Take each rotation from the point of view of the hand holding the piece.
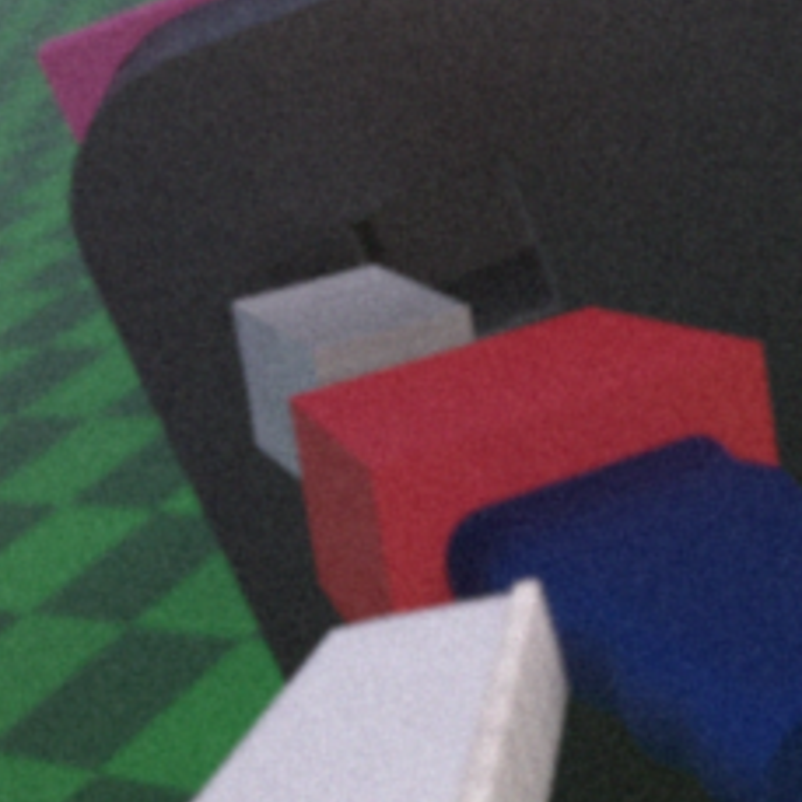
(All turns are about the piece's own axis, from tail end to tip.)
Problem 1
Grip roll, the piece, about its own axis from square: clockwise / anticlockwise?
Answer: clockwise
